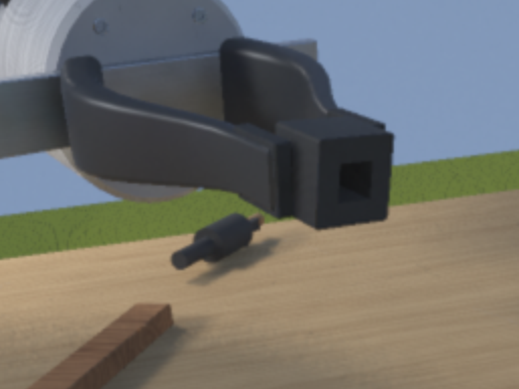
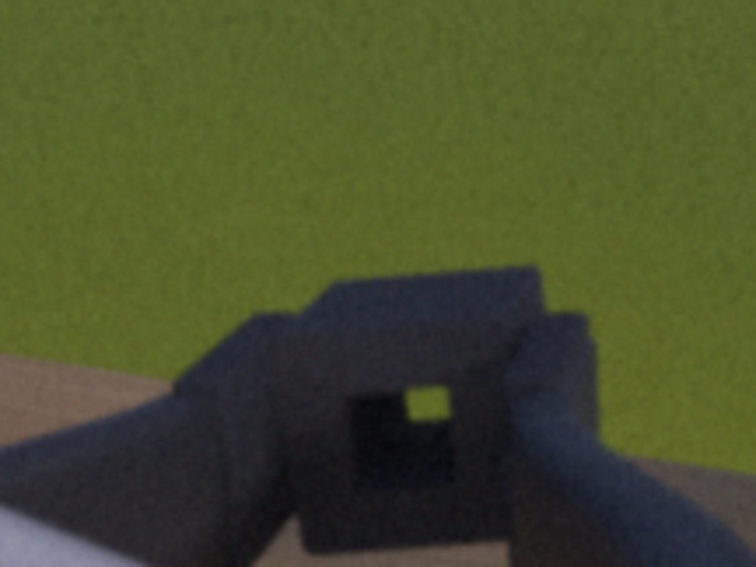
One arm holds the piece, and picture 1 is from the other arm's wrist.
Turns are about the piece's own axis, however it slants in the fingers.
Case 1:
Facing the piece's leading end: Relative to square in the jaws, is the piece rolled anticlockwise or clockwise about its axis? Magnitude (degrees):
clockwise, 5°
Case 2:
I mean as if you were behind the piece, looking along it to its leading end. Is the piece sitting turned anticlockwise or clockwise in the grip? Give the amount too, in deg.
anticlockwise, 5°
